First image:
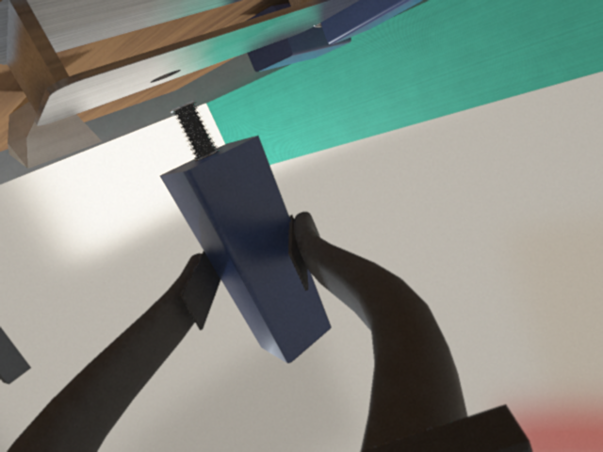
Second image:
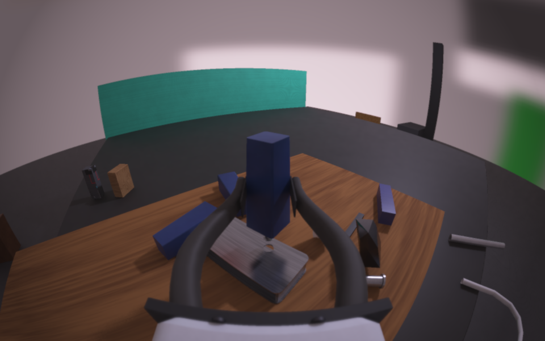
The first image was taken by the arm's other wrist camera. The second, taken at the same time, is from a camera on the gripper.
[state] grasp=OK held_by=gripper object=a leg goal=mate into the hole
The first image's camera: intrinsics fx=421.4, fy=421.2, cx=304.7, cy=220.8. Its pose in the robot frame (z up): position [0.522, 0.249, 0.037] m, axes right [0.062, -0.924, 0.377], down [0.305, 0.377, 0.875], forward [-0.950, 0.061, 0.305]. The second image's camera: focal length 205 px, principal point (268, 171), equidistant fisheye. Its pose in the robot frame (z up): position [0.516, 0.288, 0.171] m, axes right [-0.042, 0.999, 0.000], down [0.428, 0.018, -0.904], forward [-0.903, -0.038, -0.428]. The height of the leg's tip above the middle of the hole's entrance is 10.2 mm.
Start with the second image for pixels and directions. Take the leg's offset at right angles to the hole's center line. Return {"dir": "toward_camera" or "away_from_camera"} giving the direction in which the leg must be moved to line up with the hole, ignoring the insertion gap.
{"dir": "toward_camera"}

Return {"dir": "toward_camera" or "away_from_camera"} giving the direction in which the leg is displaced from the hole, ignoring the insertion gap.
{"dir": "away_from_camera"}

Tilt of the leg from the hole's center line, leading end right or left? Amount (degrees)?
0 degrees

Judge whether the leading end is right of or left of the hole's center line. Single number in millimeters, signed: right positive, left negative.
-0.1
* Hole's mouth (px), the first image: (165, 76)
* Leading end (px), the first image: (182, 105)
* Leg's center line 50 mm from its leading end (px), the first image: (244, 232)
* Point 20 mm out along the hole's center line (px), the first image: (193, 133)
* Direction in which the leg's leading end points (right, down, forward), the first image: [-0.38, -0.87, -0.30]
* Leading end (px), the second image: (268, 238)
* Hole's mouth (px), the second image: (268, 247)
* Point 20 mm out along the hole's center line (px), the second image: (268, 233)
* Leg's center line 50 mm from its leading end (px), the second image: (268, 195)
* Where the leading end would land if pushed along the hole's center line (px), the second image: (268, 245)
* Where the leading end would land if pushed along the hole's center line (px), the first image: (168, 76)

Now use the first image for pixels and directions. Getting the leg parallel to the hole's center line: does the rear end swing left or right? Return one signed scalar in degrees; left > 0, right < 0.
0
